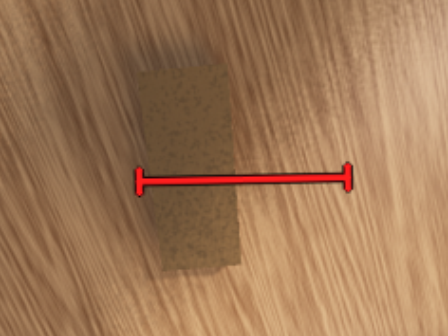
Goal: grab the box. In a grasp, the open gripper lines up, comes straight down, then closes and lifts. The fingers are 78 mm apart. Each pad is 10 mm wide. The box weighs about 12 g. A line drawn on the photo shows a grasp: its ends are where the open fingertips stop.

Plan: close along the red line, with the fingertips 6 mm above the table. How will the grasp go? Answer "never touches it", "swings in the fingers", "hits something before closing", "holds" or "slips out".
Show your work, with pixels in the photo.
Open fingertips: [139, 181] and [347, 177]
Way in: clear.
The fingers overlap it by 23 mm from their tips.
Width at the pads: 27 mm
Once gripped, the pads press on it head-on.
Weight: about 12 g
Center of mass: [195, 176], 1 mm horizontally from the middle of where it's gripped
The pads can hold that.
Answer: holds
